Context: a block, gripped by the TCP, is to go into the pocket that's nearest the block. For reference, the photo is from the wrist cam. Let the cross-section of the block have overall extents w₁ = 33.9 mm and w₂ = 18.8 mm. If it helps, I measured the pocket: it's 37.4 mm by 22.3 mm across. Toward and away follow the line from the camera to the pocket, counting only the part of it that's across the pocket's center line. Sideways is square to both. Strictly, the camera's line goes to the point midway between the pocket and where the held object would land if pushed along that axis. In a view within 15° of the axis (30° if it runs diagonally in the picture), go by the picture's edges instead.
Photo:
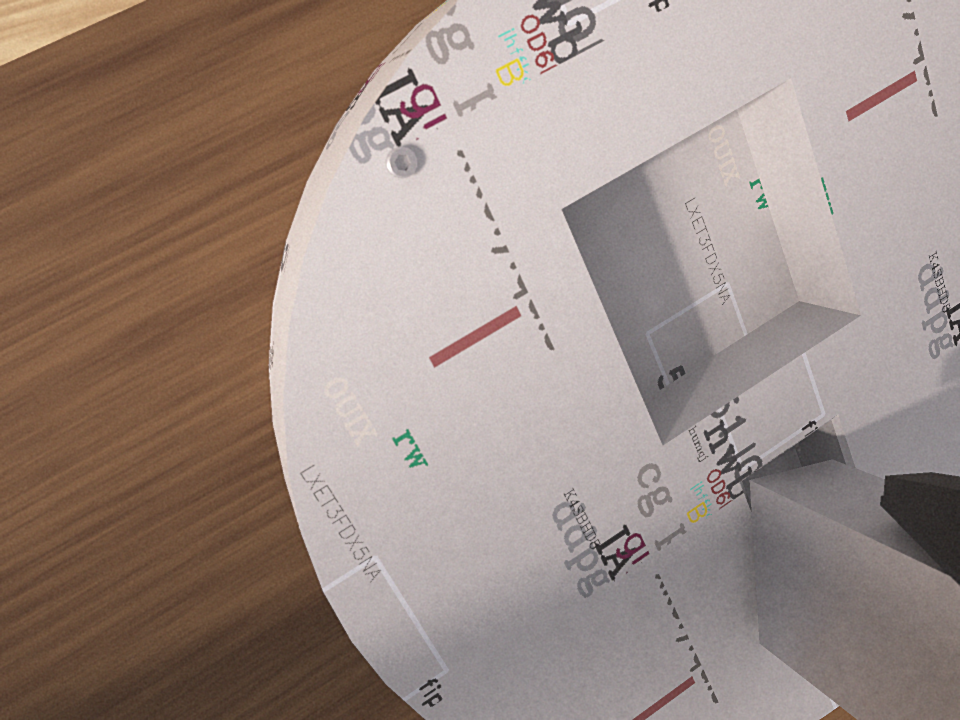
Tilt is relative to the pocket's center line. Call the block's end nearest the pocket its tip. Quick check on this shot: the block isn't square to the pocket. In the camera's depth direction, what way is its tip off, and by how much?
Away from the camera, 4°

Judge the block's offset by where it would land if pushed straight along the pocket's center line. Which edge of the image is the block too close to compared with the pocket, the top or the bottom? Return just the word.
bottom

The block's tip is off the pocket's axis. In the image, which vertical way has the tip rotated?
Down

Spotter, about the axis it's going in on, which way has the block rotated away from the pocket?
Clockwise

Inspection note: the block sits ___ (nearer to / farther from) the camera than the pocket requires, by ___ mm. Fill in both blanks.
Nearer to, 4.1 mm

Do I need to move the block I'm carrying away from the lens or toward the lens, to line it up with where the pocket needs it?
I need to move it away from the lens.

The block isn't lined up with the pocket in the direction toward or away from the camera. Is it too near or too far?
Too near
